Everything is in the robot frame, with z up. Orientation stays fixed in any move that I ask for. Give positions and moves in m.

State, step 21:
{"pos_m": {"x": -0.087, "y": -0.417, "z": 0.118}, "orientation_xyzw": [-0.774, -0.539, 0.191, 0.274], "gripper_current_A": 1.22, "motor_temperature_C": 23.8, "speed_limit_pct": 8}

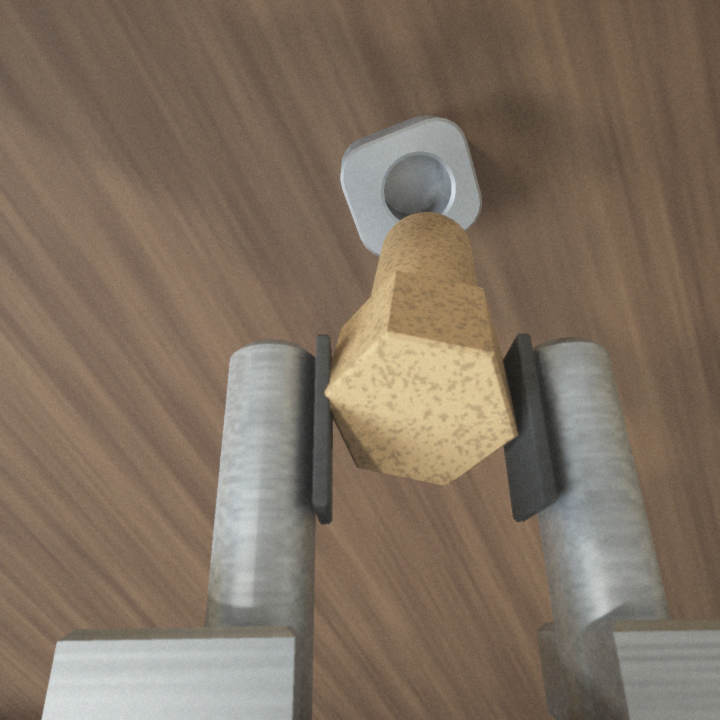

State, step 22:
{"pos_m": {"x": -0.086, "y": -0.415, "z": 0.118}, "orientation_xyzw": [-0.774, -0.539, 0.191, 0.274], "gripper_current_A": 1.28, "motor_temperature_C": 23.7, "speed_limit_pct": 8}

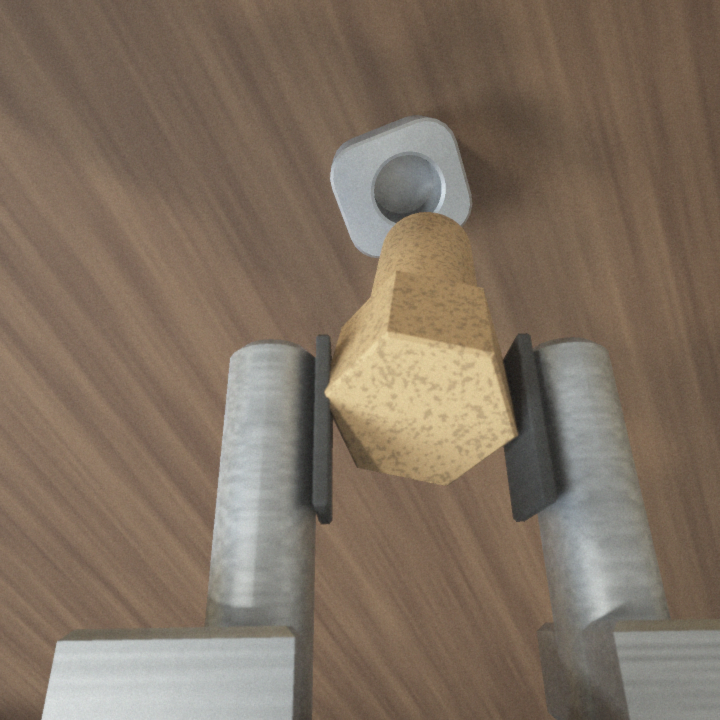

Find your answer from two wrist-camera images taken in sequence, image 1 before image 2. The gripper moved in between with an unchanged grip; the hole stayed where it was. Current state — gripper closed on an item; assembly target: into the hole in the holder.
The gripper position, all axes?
{"x": -0.086, "y": -0.415, "z": 0.118}

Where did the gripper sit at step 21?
{"x": -0.087, "y": -0.417, "z": 0.118}

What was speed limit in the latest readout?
8%

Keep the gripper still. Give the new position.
{"x": -0.086, "y": -0.415, "z": 0.118}
